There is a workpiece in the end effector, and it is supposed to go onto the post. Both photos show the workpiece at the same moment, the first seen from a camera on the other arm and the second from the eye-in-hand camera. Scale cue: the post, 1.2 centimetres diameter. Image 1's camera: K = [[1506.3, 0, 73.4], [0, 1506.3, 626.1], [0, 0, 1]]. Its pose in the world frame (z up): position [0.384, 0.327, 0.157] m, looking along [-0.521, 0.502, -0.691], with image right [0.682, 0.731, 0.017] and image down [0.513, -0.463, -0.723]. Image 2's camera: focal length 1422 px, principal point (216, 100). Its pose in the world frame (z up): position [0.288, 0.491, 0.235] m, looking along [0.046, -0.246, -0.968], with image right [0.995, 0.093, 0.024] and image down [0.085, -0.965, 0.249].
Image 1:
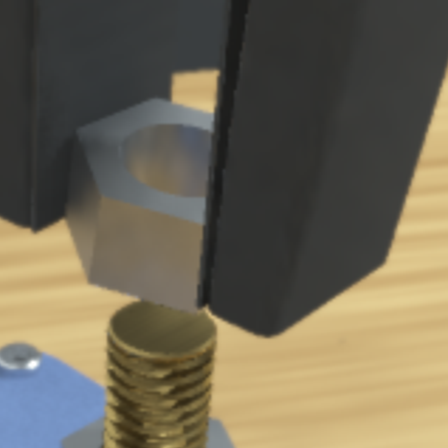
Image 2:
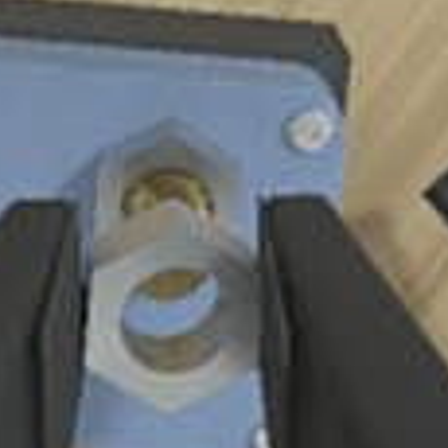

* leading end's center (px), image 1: (167, 248)
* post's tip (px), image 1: (162, 325)
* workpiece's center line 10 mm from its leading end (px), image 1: (184, 161)
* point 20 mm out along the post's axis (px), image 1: (174, 146)
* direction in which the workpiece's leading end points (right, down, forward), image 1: [-0.12, 0.65, 0.75]
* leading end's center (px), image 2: (164, 286)
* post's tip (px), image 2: (166, 259)
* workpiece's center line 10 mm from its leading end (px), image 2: (176, 320)
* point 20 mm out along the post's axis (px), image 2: (164, 324)
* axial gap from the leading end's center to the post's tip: 9.0 mm
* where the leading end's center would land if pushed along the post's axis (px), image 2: (165, 259)
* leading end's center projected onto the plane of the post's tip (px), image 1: (162, 325)

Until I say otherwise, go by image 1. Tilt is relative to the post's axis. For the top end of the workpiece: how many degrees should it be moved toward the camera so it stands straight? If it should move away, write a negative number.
-5°

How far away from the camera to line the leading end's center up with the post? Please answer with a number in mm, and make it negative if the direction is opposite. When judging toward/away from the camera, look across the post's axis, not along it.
-0.1
